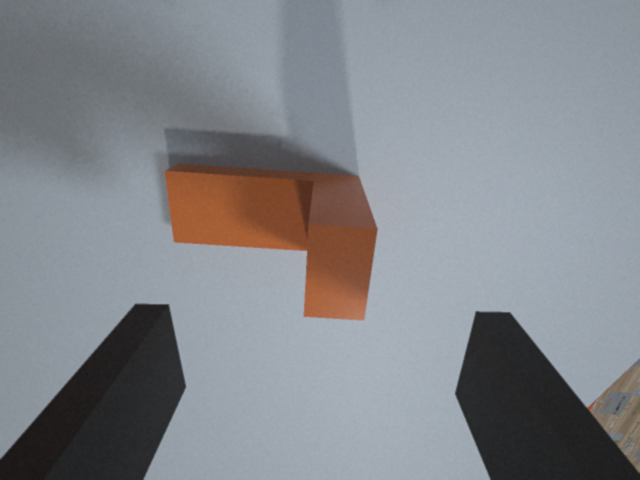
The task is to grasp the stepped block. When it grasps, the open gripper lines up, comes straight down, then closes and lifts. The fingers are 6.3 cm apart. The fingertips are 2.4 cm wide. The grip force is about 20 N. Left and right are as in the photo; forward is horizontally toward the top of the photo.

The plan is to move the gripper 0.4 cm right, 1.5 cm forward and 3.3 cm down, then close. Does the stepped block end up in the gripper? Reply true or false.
true

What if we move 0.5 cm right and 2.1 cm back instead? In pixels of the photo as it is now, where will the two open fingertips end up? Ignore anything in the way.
[213, 412] and [468, 418]

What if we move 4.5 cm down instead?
[230, 254] and [415, 258]

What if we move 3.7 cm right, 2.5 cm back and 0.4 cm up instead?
[343, 440] and [606, 447]
